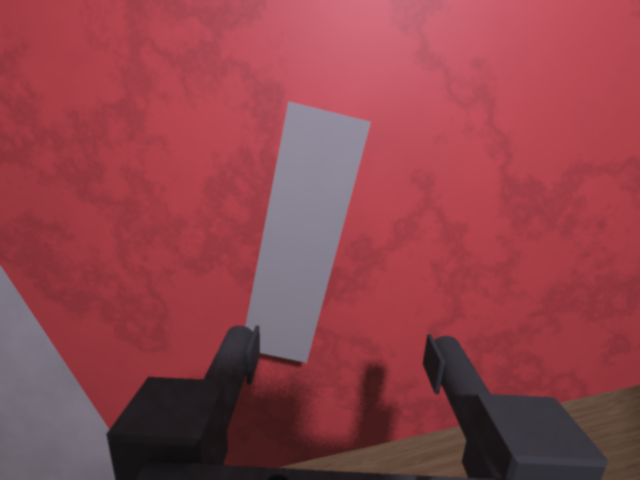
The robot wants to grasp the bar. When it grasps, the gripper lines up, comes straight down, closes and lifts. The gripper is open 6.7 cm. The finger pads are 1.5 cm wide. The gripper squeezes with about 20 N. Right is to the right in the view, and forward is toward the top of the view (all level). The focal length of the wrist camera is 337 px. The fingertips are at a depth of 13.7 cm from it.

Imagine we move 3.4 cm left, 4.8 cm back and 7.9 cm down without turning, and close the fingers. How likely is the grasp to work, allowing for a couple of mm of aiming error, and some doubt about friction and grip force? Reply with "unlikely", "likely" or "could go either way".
likely

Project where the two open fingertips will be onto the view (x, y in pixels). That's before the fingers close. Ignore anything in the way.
(235, 331) and (335, 336)

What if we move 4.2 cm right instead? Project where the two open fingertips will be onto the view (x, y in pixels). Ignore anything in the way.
(363, 341) and (528, 350)

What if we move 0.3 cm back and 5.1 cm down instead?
(277, 290) and (398, 296)

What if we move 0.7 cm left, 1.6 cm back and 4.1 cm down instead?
(263, 320) and (388, 326)

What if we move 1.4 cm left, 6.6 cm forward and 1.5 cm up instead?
(192, 182) and (412, 193)

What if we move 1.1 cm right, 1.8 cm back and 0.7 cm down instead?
(288, 367) and (440, 374)

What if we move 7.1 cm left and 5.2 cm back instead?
(112, 435) and (258, 443)

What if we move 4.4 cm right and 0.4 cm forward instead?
(369, 333) and (536, 341)

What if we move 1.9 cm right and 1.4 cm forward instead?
(307, 309) and (477, 318)
